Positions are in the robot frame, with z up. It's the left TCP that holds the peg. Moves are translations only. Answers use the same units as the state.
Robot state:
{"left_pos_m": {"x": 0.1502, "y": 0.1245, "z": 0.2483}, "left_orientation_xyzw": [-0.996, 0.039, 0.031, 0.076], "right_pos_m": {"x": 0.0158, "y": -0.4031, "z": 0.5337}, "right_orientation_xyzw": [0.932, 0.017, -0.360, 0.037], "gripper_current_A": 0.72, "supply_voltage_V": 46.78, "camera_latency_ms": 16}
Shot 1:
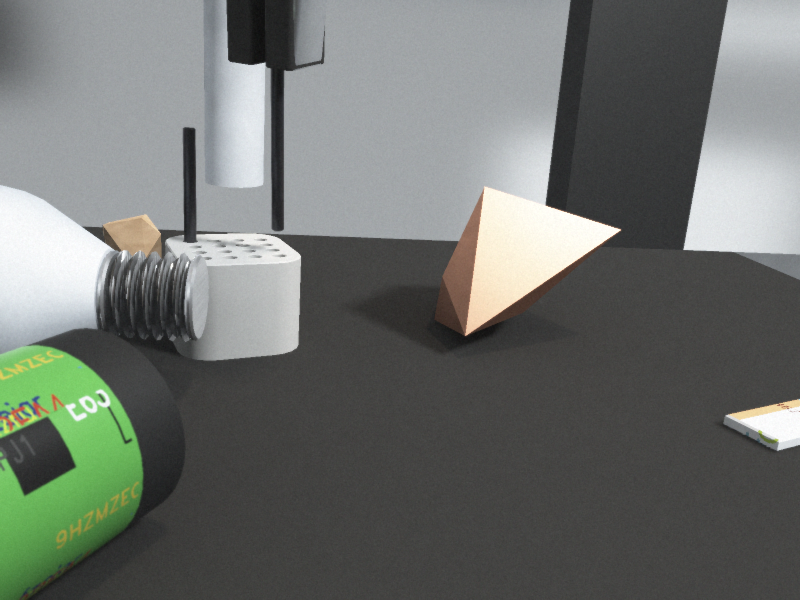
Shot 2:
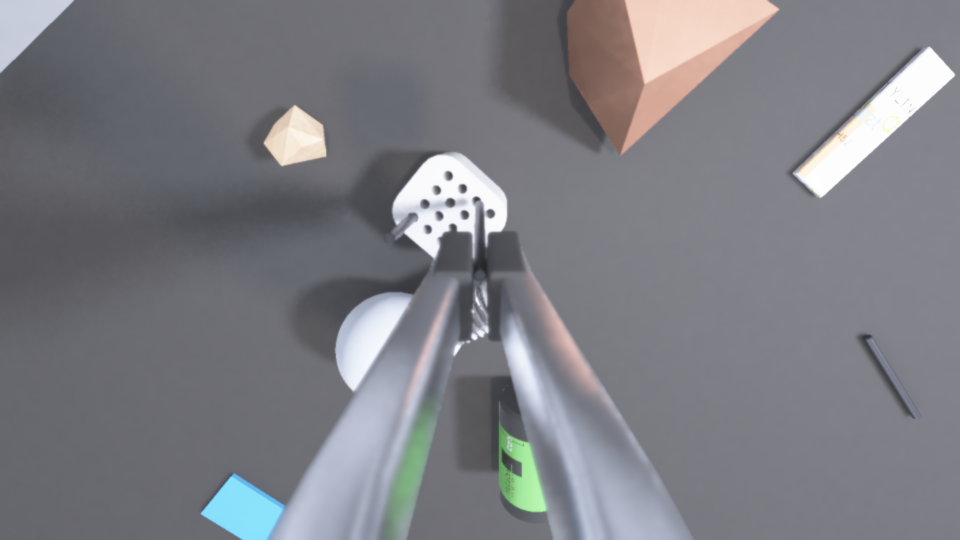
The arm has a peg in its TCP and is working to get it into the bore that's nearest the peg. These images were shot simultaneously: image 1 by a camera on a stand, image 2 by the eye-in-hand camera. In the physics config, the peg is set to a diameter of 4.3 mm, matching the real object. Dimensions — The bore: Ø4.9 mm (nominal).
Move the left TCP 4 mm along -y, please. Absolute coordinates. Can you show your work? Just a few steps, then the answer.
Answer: Now at {"x": 0.1502, "y": 0.1245, "z": 0.2483}
Move by {"x": 0.0000, "y": -0.0040, "z": 0.0000}
x: 0.1502 + 0.0000 = 0.1502
y: 0.1245 - 0.0040 = 0.1205
z: 0.2483 + 0.0000 = 0.2483
Answer: {"x": 0.1502, "y": 0.1205, "z": 0.2483}
